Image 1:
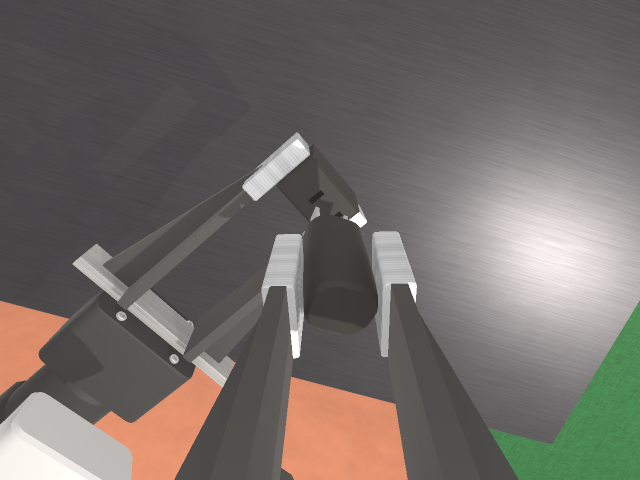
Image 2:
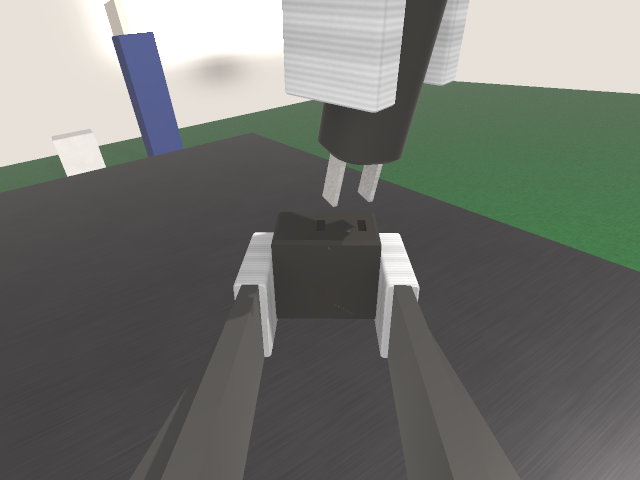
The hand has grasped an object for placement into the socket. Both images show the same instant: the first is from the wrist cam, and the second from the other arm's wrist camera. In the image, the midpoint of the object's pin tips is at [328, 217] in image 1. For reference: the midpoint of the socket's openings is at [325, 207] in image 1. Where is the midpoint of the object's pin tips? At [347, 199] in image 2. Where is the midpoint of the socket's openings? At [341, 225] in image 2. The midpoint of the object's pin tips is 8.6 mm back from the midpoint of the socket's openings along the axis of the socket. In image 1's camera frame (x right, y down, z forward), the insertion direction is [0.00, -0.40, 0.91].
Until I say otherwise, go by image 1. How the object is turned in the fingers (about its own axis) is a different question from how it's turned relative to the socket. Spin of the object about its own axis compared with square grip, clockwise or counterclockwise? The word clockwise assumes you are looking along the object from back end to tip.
clockwise
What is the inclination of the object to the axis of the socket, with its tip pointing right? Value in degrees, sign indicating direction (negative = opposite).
-2
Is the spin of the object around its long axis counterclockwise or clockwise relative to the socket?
counterclockwise
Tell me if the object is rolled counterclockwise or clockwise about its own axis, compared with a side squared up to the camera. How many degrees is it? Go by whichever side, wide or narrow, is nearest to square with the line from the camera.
29° clockwise
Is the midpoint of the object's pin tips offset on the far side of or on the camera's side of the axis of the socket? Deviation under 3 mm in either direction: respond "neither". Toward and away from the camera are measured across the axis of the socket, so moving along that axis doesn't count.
neither
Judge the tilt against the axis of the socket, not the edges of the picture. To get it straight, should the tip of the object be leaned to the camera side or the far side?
Lean it 10° to the far side.
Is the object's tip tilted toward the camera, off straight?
Yes.
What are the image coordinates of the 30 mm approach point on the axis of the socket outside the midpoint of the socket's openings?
[326, 234]
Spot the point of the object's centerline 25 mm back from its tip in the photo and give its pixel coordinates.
[333, 251]
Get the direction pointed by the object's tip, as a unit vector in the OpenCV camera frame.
[-0.05, -0.56, 0.83]
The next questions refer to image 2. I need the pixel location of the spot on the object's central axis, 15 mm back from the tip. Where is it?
[358, 153]
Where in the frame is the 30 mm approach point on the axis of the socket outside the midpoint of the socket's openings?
[343, 128]
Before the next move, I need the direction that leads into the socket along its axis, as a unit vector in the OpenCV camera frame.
[0.00, 0.86, 0.50]
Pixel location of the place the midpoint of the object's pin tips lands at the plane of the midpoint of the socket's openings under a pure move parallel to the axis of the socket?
[346, 225]
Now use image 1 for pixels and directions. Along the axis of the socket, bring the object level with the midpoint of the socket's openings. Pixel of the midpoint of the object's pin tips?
[328, 210]
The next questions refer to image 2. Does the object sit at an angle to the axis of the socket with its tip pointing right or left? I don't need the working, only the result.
left
